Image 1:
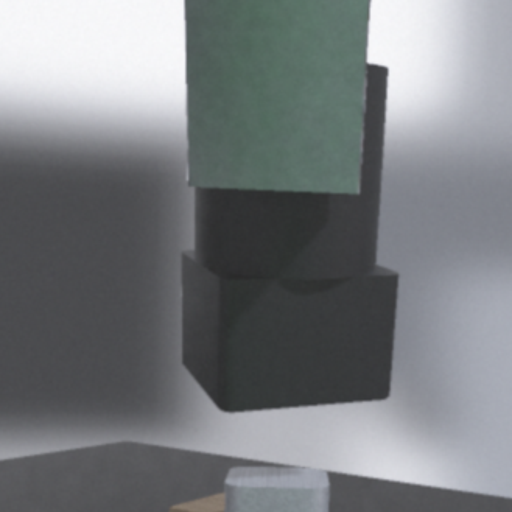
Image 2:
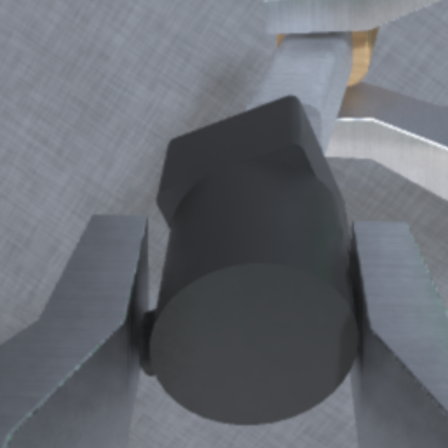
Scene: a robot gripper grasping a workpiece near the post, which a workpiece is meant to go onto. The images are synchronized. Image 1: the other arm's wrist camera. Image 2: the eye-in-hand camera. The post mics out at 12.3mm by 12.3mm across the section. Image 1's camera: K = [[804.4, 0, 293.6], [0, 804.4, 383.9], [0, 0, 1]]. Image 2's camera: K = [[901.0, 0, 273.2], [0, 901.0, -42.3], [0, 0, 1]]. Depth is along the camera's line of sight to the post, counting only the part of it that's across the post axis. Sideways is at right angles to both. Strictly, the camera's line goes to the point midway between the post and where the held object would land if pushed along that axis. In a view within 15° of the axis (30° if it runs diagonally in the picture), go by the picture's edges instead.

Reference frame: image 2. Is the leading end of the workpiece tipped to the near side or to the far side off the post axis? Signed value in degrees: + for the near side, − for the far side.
-5
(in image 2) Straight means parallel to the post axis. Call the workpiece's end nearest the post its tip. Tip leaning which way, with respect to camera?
Away from the camera.
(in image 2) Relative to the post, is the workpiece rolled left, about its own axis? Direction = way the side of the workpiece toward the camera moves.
yes
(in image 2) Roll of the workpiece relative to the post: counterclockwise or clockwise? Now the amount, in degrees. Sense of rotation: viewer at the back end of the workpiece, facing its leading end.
counterclockwise, 20°
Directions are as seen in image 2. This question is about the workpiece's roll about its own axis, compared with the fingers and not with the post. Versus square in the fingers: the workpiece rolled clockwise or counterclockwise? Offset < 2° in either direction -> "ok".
counterclockwise
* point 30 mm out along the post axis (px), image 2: (236, 250)
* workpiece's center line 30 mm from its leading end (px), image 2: (254, 310)
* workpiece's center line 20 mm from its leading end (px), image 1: (286, 214)
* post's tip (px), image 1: (277, 476)
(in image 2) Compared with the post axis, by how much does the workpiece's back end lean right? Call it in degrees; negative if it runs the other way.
11
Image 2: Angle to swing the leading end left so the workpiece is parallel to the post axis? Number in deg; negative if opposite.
-11
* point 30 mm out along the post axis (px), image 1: (284, 228)
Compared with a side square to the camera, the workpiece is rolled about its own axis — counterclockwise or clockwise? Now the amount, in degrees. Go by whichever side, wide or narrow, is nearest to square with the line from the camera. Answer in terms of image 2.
counterclockwise, 24°
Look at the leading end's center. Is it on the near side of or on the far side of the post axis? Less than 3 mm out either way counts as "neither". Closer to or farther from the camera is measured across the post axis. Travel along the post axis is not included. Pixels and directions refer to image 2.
neither
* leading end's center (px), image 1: (280, 380)
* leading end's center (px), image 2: (257, 174)
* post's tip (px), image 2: (283, 137)
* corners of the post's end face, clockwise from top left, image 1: (231, 466), (325, 468), (330, 489), (223, 486)
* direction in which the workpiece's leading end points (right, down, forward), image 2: [-0.01, -0.29, 0.96]
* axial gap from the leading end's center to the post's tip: 12 mm
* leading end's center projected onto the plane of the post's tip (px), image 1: (278, 474)
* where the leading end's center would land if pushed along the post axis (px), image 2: (274, 136)
